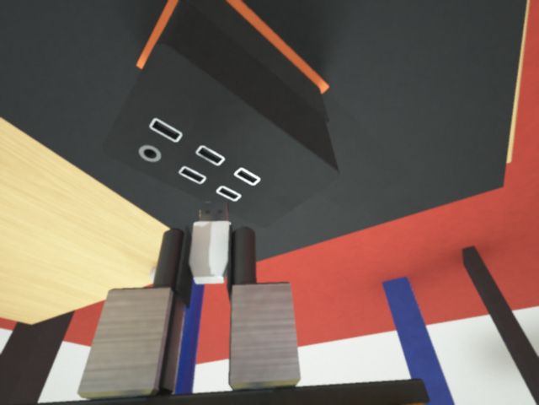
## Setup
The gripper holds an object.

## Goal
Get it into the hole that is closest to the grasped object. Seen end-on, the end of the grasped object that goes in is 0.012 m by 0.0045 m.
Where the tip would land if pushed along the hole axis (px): (220, 157)
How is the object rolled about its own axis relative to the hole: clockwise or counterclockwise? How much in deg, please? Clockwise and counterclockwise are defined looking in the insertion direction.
39° counterclockwise
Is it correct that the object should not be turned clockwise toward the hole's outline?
No
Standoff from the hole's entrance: 33 mm
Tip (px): (215, 204)
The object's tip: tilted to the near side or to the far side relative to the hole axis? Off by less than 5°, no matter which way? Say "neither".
neither
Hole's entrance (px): (210, 155)
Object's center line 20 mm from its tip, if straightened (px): (210, 242)
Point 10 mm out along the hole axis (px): (208, 168)
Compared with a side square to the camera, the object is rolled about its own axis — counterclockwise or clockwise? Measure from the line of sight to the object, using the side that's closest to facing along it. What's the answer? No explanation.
Counterclockwise
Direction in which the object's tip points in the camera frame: [-0.06, -0.78, 0.62]
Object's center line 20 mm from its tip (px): (212, 243)
